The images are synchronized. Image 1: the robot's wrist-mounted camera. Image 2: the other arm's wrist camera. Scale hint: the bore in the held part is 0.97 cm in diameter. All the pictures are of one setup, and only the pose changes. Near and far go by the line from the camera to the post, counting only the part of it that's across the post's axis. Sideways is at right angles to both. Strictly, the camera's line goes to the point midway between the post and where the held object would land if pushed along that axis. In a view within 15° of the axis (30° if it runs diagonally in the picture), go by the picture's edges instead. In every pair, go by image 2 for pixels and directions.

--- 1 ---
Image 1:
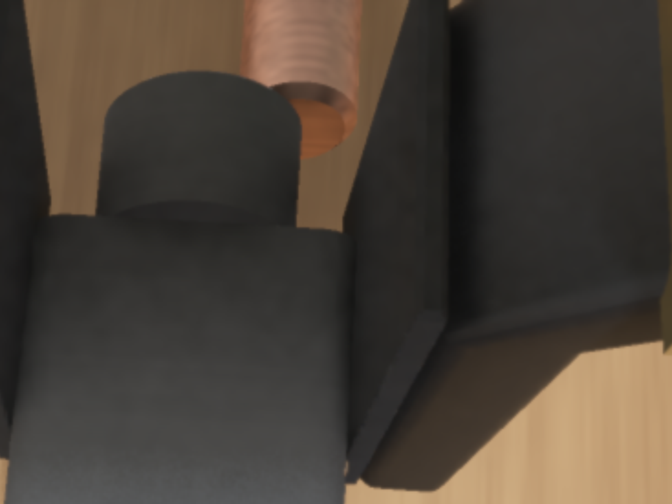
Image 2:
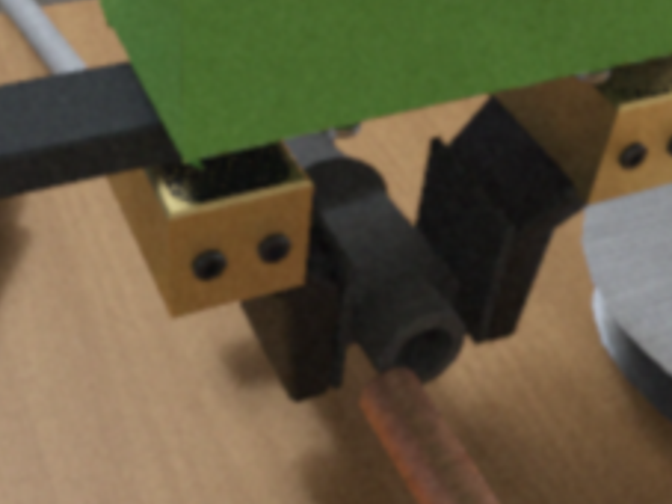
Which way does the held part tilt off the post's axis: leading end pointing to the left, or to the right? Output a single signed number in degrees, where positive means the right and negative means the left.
2
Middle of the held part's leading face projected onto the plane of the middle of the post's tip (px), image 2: (430, 363)
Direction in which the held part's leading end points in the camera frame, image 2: [0.41, 0.58, -0.70]

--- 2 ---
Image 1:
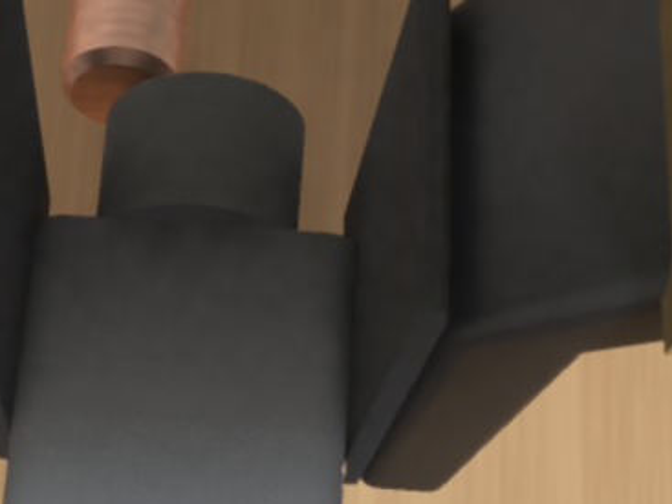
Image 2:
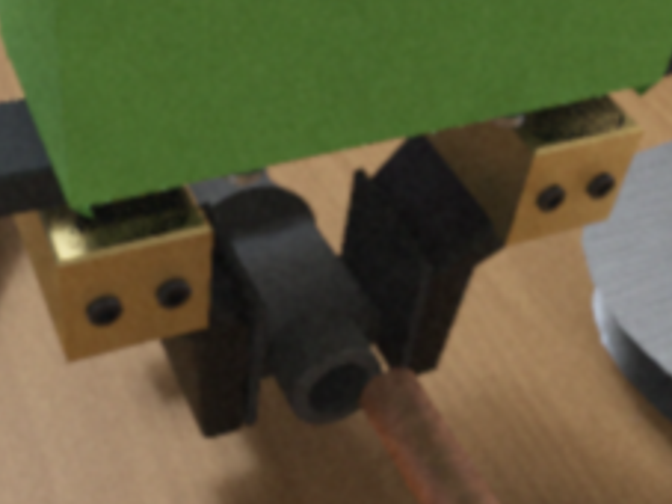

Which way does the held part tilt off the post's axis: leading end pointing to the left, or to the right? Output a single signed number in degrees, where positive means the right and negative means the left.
1

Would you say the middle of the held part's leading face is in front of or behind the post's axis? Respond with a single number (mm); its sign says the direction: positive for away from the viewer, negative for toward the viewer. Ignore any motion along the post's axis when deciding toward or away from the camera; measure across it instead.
-2.7
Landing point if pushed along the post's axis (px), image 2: (344, 399)
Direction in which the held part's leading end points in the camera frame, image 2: [0.40, 0.58, -0.71]

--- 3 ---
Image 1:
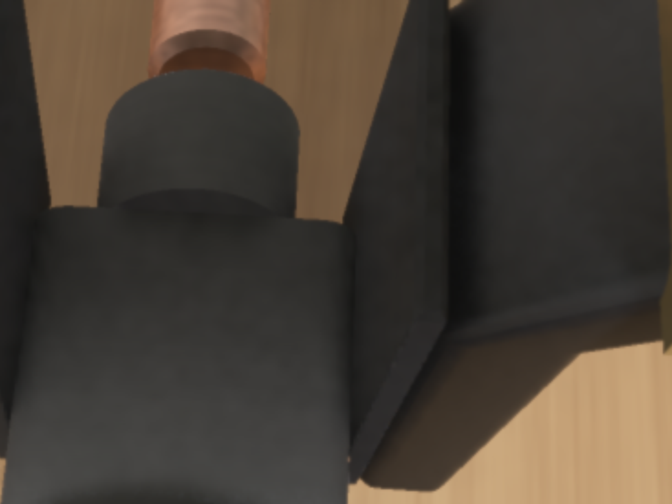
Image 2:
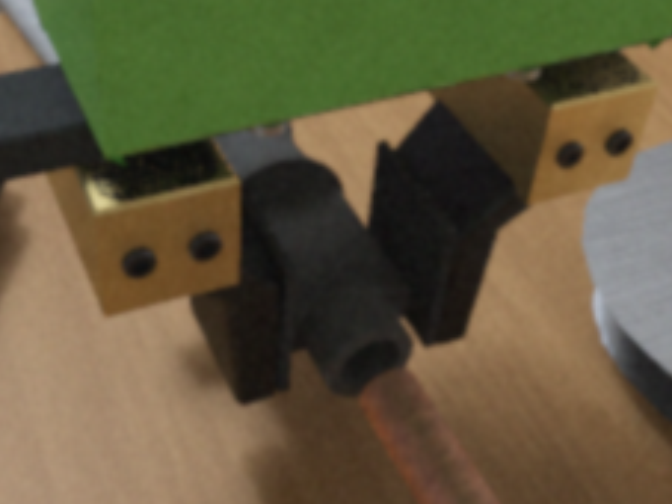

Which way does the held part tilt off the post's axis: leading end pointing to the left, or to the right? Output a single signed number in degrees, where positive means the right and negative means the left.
0

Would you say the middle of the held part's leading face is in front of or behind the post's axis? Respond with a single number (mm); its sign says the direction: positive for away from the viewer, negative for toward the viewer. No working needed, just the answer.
0.0
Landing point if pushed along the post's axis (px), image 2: (385, 387)
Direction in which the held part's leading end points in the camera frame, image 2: [0.41, 0.63, -0.66]

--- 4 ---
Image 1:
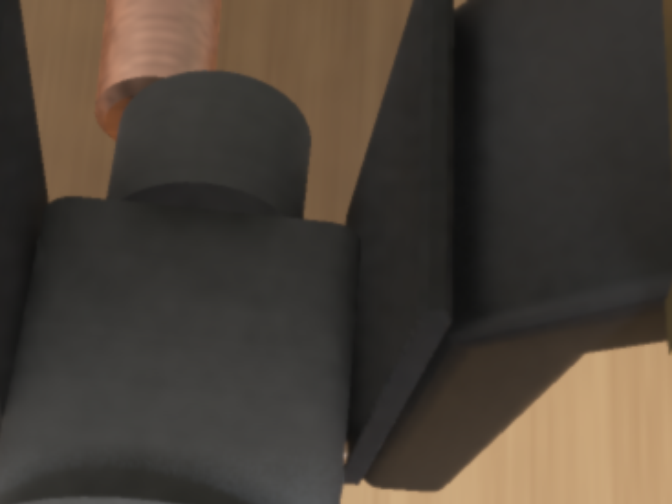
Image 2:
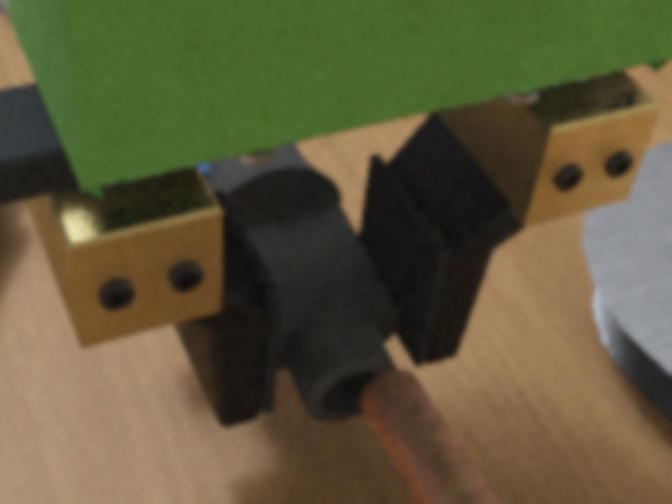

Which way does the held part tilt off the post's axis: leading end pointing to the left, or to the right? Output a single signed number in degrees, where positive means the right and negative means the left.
-5

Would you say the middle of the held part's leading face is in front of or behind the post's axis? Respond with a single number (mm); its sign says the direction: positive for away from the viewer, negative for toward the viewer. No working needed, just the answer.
-1.9
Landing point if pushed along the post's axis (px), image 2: (355, 396)
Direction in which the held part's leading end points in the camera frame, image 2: [0.35, 0.71, -0.61]

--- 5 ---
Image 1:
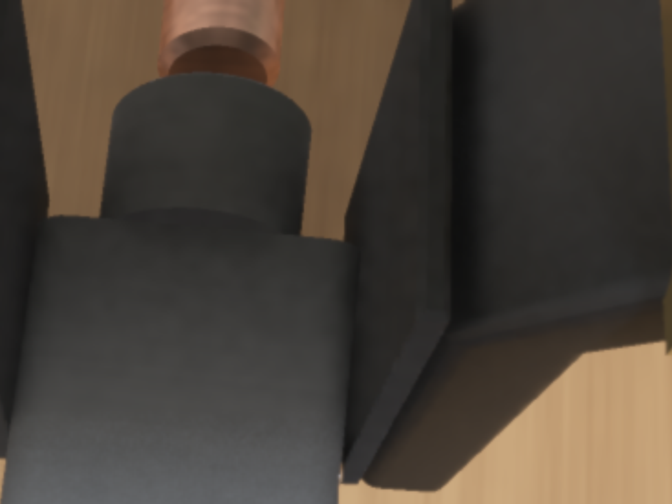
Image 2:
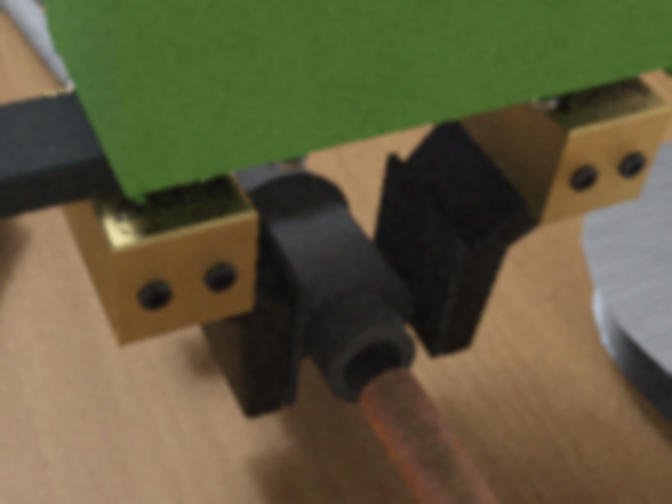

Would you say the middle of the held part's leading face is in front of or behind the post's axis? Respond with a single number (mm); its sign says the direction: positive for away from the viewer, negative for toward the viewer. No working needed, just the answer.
0.1
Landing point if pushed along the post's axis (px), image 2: (386, 386)
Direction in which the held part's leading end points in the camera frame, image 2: [0.39, 0.57, -0.73]

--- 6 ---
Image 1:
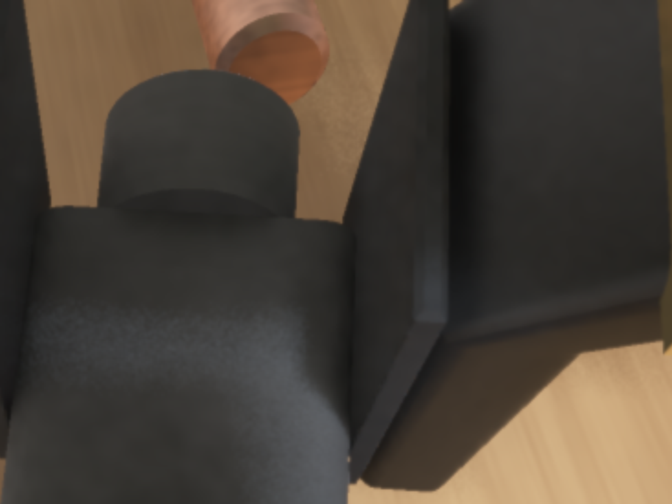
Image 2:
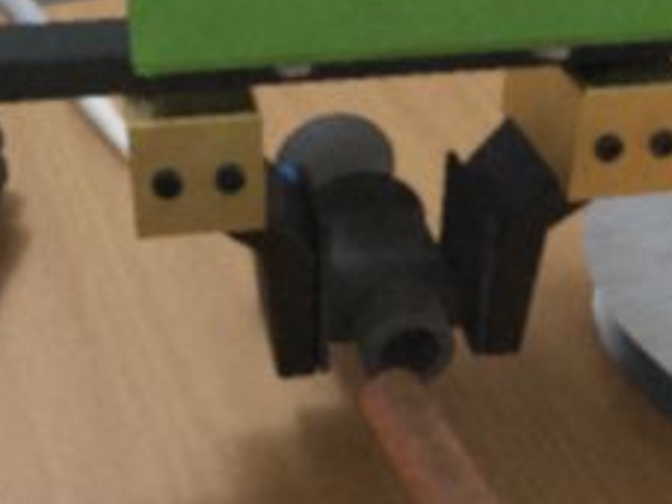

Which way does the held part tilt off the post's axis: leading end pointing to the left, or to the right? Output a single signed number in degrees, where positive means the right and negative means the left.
-8

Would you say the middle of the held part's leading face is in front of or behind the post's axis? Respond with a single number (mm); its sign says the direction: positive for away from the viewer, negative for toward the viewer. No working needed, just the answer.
3.4
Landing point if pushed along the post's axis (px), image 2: (424, 376)
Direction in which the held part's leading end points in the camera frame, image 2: [0.18, 0.53, -0.83]
